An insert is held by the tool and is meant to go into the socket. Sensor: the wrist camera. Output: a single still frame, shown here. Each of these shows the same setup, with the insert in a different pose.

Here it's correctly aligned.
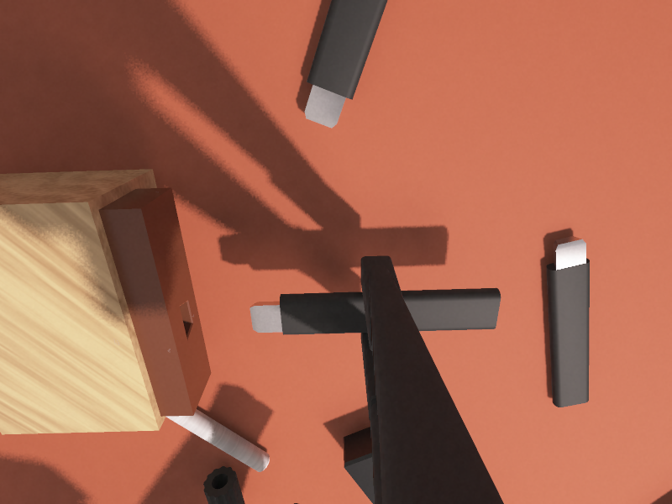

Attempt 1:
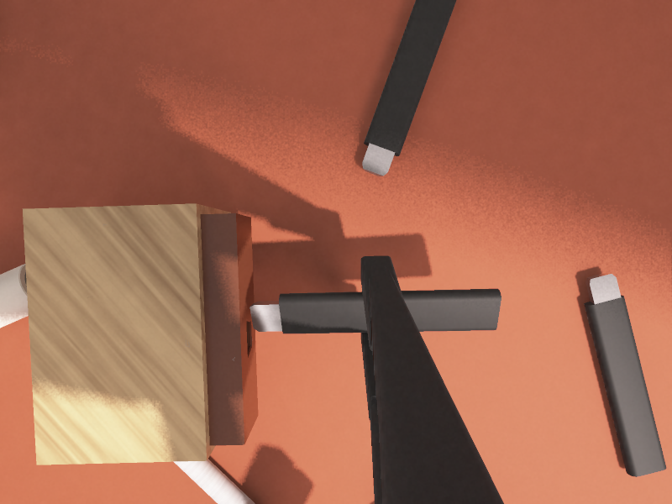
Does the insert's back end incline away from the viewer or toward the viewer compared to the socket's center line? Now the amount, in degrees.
2° toward
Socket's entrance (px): [249, 336]
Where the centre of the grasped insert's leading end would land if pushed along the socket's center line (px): [246, 314]
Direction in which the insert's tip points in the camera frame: [-1.00, 0.03, 0.05]

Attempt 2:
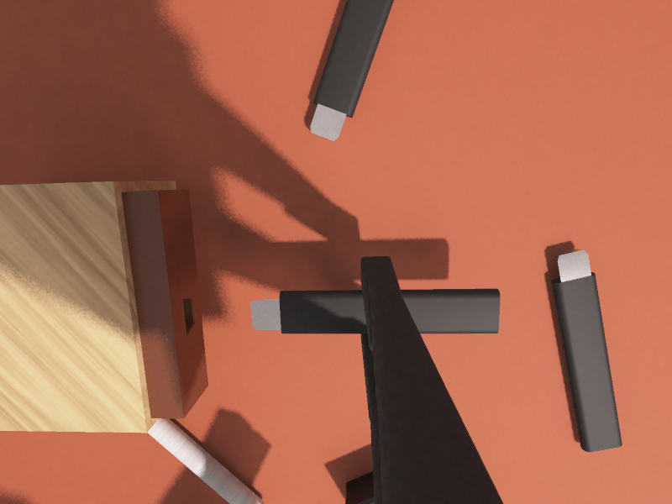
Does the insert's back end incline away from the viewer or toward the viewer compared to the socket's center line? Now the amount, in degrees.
0°
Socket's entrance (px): [189, 313]
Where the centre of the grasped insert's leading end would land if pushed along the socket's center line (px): [190, 313]
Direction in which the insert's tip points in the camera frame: [-1.00, 0.02, 0.07]

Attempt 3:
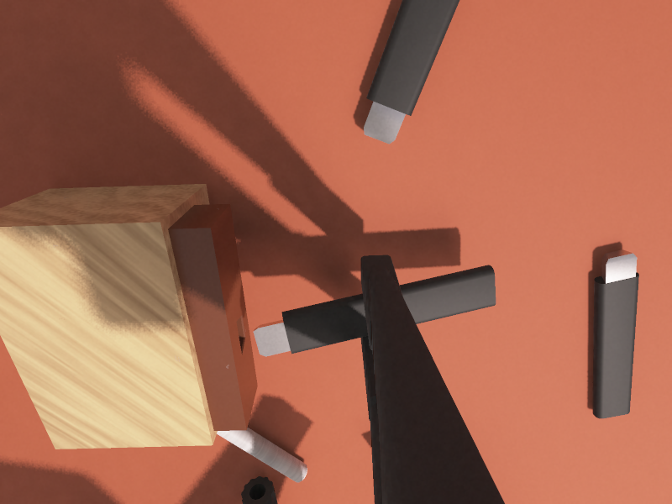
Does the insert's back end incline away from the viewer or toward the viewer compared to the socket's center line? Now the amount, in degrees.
3° away
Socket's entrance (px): [241, 332]
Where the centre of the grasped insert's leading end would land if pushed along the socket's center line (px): [238, 340]
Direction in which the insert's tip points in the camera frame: [-0.97, 0.21, -0.09]

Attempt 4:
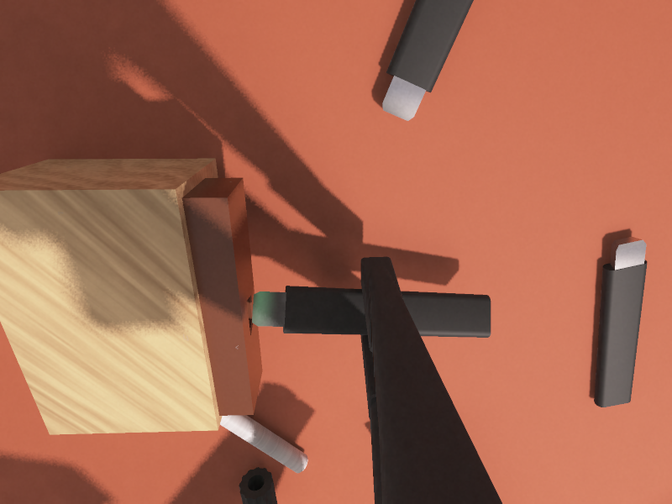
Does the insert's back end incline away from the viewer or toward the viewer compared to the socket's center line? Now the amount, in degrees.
10° away
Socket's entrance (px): [250, 313]
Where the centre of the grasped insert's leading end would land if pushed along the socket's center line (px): [248, 308]
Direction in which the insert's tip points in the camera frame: [-0.98, -0.06, -0.19]

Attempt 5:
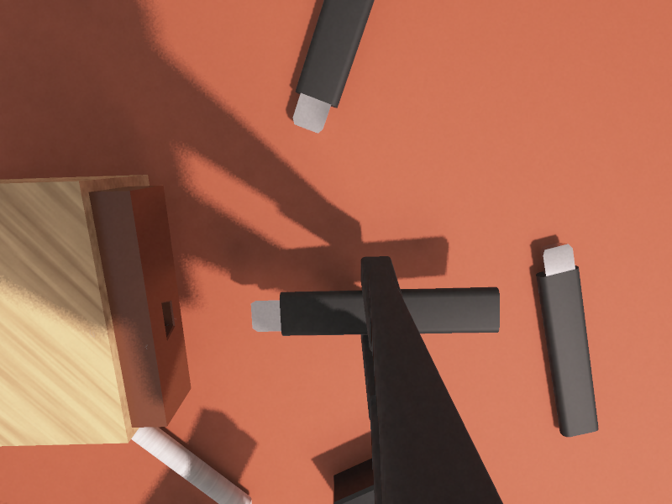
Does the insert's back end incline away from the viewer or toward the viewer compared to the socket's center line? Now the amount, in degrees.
4° toward
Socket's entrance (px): [168, 317]
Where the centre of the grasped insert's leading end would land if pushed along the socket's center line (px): [176, 316]
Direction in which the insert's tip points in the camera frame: [-1.00, 0.03, 0.07]

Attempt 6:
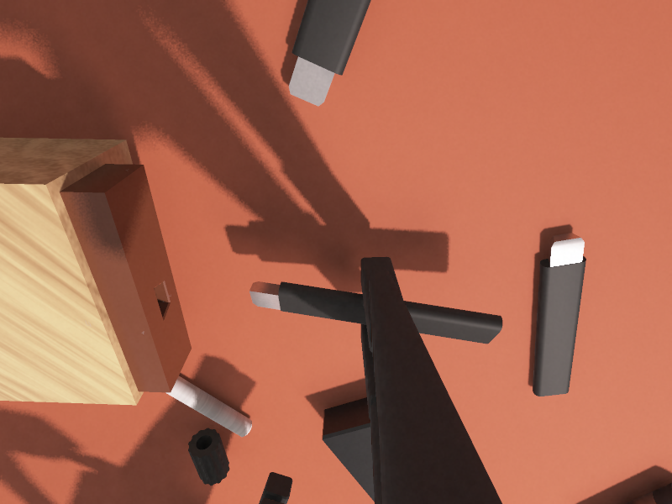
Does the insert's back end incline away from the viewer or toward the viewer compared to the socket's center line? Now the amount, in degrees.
1° toward
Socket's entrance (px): [163, 298]
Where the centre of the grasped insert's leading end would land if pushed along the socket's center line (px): [170, 289]
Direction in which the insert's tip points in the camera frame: [-0.99, -0.15, 0.05]
